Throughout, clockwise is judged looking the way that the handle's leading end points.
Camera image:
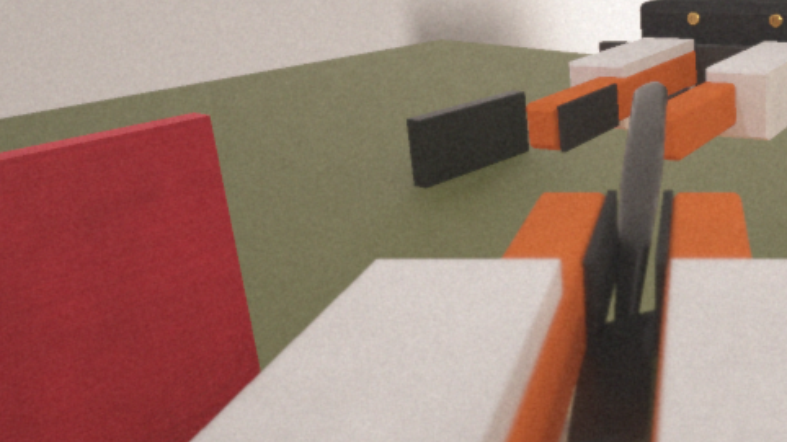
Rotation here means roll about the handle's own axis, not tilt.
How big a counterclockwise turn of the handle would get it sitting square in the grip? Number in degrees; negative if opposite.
-18

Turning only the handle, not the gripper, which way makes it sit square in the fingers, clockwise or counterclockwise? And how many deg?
clockwise, 18 degrees
